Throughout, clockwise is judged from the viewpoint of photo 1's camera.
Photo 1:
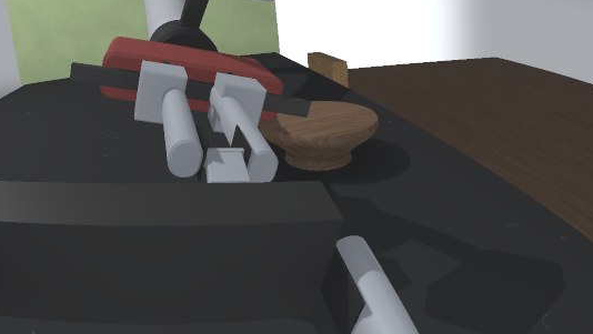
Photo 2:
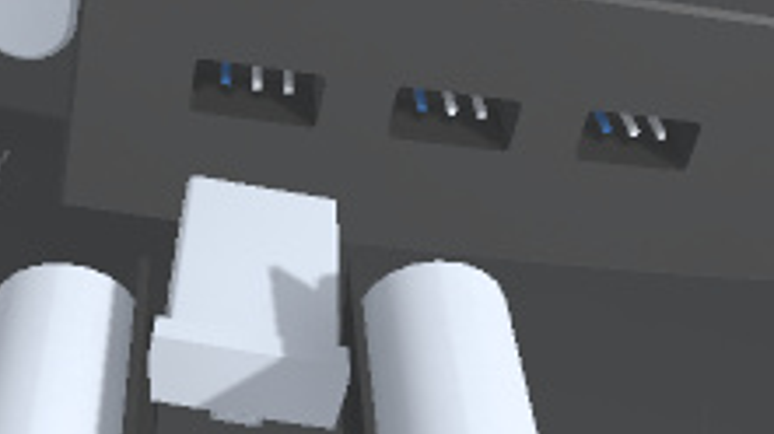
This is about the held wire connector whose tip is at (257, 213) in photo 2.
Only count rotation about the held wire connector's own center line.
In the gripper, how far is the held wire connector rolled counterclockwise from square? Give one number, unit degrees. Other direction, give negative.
11
